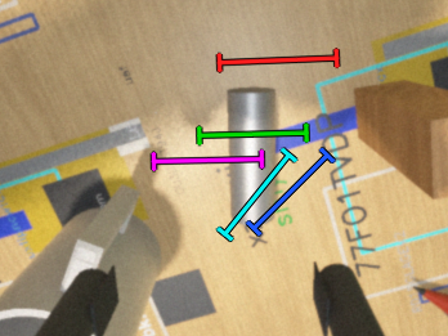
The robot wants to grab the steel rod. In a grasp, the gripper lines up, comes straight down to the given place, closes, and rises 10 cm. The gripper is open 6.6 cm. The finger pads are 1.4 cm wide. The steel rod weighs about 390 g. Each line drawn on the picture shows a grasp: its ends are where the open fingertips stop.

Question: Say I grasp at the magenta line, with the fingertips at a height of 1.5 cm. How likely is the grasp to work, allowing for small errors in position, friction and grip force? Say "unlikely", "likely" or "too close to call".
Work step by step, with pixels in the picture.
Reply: Open fingertips: (153, 161) and (261, 159)
Way in: a finger hits the steel rod at (263, 176).
Answer: unlikely
